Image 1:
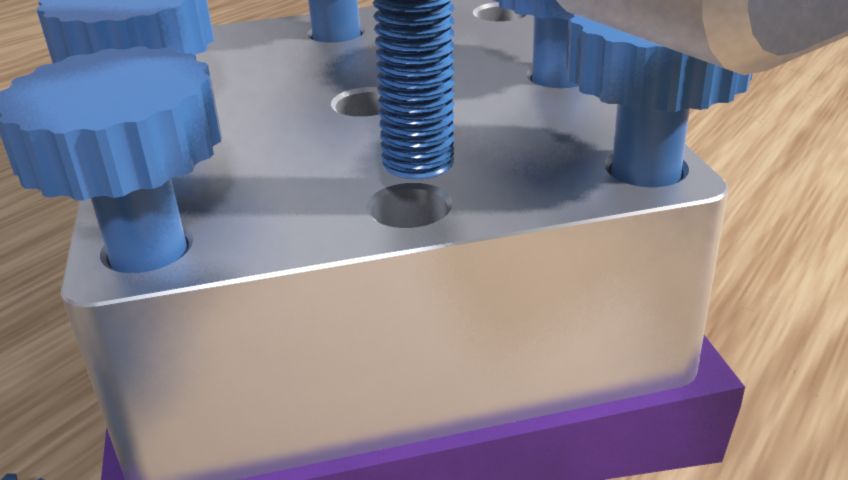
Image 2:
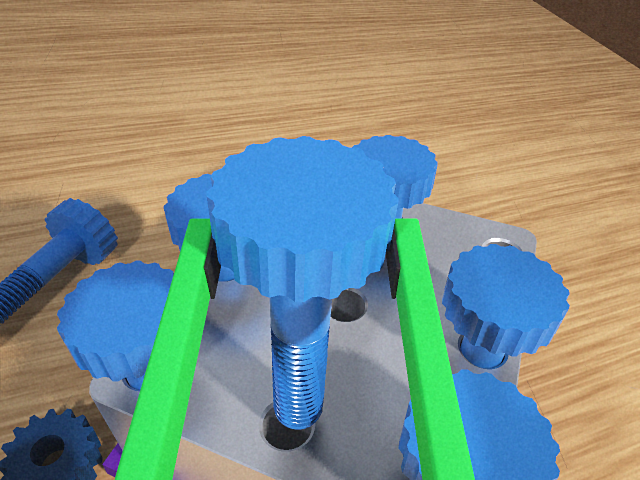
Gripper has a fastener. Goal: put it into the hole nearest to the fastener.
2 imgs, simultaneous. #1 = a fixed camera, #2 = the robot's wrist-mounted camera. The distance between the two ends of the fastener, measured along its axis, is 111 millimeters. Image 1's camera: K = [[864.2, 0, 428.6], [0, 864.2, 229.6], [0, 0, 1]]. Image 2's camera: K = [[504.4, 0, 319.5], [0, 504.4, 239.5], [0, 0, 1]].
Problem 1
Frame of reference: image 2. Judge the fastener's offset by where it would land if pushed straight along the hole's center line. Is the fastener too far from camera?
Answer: Yes

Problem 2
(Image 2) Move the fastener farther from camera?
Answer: No

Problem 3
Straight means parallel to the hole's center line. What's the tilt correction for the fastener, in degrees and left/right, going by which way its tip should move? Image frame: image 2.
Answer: 2° right

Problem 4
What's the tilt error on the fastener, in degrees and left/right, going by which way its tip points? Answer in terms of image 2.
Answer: 2° left

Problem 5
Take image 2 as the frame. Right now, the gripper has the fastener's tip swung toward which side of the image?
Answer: Left

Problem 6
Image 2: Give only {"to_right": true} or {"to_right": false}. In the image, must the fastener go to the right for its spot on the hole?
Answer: {"to_right": false}

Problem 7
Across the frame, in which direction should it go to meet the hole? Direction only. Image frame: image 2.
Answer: left

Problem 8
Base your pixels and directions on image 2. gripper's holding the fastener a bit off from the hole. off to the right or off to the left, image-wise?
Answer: to the right
